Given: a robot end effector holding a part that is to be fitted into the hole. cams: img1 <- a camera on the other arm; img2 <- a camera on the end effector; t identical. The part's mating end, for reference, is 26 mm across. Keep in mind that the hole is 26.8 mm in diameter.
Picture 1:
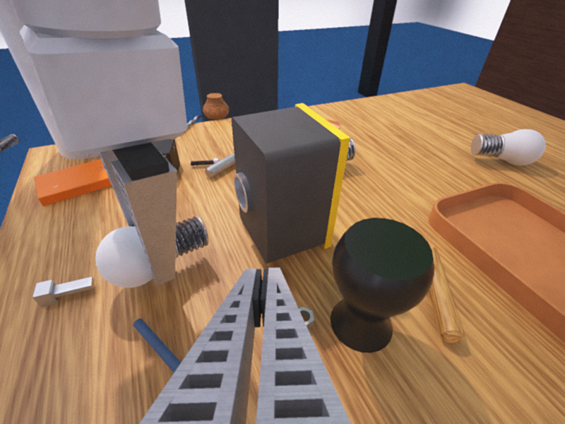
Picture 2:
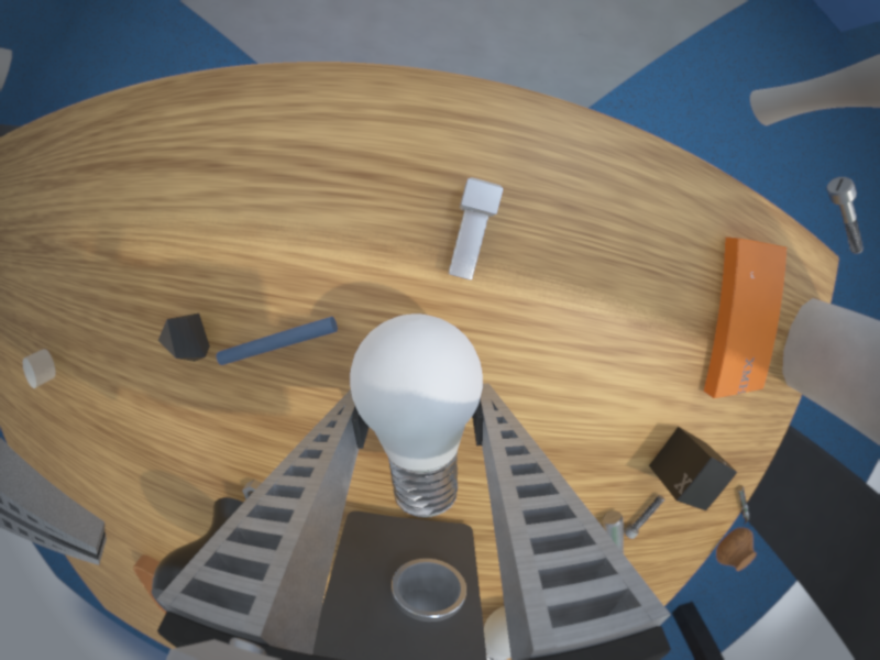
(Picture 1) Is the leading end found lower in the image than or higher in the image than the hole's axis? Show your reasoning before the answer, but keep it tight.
Leading end at [202, 230], hole at [240, 193]
Gap along the axis ≈ 35.4 mm
Pushed straight in, it lands at [244, 218]
Its miss has a component of 25.6 px down in the image
Scale that way ≈ 1.24 px/mm
Offset = 25.6 / 1.24 = 20.6 mm
Answer: lower

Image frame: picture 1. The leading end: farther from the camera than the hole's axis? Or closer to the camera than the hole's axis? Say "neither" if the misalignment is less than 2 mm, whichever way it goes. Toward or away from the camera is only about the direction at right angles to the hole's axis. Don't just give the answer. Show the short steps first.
Picture 1: leading end at [202, 230], hole at [240, 193]
Picture 2: leading end at [426, 494], hole at [429, 585]
Let g be the gap along the axis, d the offset away from picture 1's camera, and s the offset downward in picture 1
s ≈ 20.7 mm
In picture 1 it looks 36.3 mm out along the axis: 0.97 g + 0.24 d - 0.01 s = 36.3
In picture 2 it looks -10.2 mm across the axis (right is positive): 0.64 d - 0.77 s = -10.2
Solving: g = 35.4 mm, d = 9.0 mm
Answer: farther

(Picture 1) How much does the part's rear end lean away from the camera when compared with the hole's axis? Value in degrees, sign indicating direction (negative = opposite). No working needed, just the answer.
-11

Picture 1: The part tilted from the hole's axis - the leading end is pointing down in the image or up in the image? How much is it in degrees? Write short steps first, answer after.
Leading end at [202, 230]
50 mm back along its center line: [136, 254]
If it were straight, that would be at [134, 249]
The difference has a component of 4.5 px down in the image
At about 1.39 px/mm, that's 4.5 / 1.39 = 3.2 mm
Its rear end leans asin(3.2 / 50) = 4° that way, so its leading end points up in the image
Answer: up, 4°
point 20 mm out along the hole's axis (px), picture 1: [215, 199]
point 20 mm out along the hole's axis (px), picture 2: [436, 560]
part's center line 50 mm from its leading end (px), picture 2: [417, 389]
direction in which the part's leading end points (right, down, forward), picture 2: [0.04, 0.94, 0.34]
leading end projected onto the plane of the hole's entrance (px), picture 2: [416, 547]

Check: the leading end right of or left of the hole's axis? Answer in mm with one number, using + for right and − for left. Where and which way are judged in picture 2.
-9.1

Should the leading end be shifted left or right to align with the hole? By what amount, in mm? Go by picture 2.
right, 9.1 mm
